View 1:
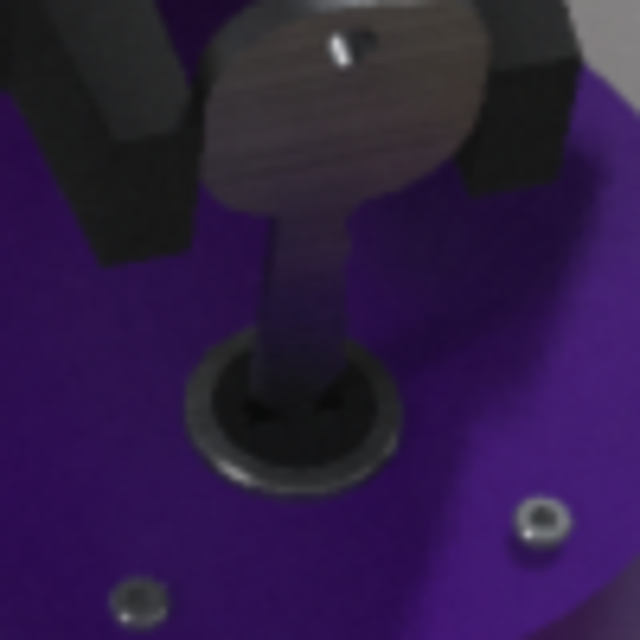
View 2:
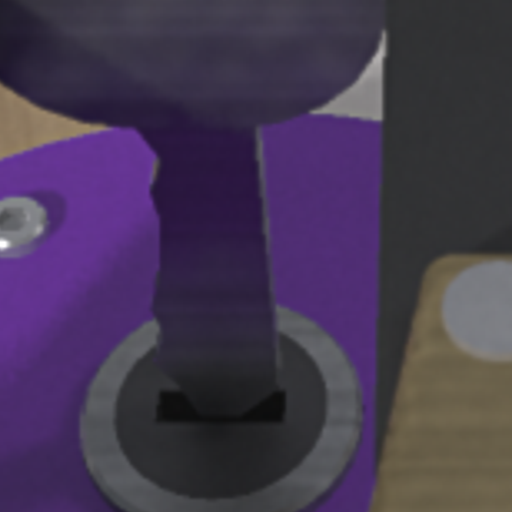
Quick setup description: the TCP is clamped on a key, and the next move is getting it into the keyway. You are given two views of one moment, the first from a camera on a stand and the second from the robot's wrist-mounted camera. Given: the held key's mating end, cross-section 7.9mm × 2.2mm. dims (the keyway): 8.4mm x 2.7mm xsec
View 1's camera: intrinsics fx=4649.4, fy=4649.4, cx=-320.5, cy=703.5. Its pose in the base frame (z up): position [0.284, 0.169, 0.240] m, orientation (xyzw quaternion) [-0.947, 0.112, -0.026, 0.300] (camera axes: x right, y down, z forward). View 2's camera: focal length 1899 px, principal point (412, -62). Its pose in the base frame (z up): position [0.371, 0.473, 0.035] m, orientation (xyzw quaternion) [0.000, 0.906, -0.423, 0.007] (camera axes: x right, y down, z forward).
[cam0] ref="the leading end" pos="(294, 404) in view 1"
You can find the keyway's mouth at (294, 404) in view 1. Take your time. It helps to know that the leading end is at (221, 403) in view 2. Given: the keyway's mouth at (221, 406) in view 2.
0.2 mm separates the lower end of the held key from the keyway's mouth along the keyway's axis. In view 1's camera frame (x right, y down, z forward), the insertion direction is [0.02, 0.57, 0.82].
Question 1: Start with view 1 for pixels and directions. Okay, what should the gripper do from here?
It's lined up and straight, so guide it straight in.
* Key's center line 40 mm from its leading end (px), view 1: (339, 79)
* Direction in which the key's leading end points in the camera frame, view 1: [0.02, 0.58, 0.82]
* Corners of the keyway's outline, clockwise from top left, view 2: (159, 389), (286, 389), (284, 423), (154, 423)
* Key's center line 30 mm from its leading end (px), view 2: (180, 68)
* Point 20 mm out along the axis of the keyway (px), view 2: (195, 196)
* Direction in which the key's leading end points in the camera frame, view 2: [0.01, 0.77, 0.64]
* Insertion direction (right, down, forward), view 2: [0.01, 0.77, 0.64]
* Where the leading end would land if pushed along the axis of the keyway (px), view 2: (221, 404)
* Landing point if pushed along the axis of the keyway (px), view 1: (294, 405)
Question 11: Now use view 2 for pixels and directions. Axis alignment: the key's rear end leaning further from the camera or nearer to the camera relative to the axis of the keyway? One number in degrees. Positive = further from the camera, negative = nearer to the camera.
0
